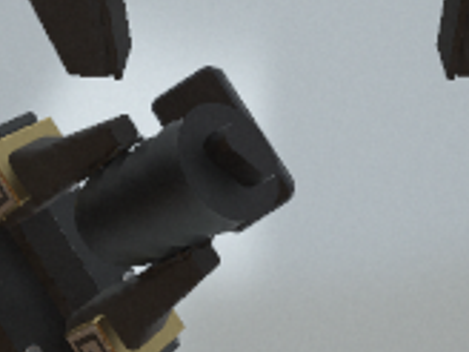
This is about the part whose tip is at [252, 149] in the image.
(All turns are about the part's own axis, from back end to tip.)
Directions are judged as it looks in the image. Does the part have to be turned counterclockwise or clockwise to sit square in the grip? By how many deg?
Clockwise, 26°
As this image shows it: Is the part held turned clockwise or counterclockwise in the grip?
Counterclockwise
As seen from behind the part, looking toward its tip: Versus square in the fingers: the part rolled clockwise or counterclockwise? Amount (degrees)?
Clockwise, 26°
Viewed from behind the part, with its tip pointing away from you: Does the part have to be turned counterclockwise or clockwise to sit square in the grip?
Counterclockwise
